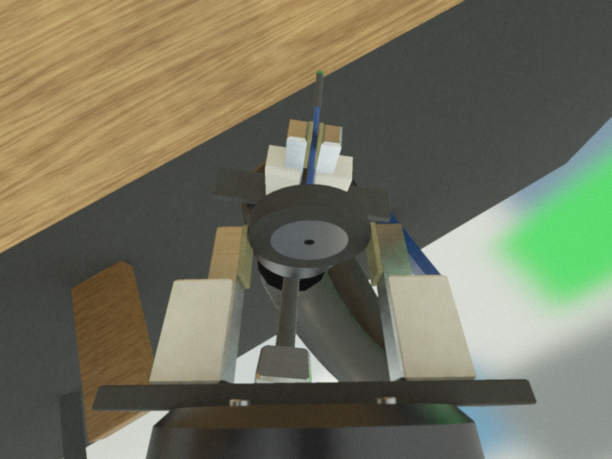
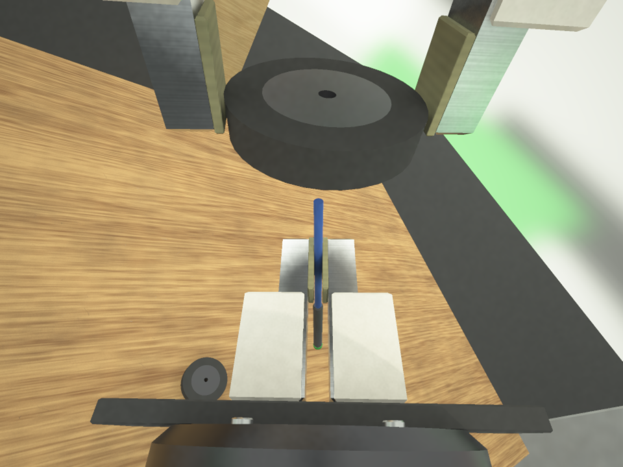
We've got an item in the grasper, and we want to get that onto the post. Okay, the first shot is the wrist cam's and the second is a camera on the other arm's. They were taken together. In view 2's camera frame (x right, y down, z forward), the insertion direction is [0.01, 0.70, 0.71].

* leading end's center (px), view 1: (308, 221)
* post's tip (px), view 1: (309, 183)
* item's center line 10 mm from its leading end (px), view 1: (309, 242)
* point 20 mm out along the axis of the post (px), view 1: (306, 217)
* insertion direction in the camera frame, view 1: [0.07, -0.80, 0.59]
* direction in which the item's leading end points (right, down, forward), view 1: [-0.01, -0.84, 0.54]
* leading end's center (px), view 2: (322, 133)
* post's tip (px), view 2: (318, 201)
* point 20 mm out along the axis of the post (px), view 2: (318, 142)
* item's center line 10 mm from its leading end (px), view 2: (327, 94)
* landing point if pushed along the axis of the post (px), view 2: (321, 200)
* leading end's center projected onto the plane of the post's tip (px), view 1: (312, 182)
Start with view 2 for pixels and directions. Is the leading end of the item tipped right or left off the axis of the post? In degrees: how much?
left, 5°
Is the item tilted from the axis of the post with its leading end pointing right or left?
left
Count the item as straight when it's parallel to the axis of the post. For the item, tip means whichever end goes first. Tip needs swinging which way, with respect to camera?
Toward the camera.
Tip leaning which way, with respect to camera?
Away from the camera.
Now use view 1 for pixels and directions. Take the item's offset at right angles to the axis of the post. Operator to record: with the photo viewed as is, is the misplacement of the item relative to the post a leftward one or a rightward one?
Rightward
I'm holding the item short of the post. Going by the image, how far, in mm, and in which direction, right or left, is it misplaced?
1 mm, right
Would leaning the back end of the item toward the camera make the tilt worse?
No
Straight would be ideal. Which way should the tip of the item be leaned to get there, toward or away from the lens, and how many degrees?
Away from the lens, 4°
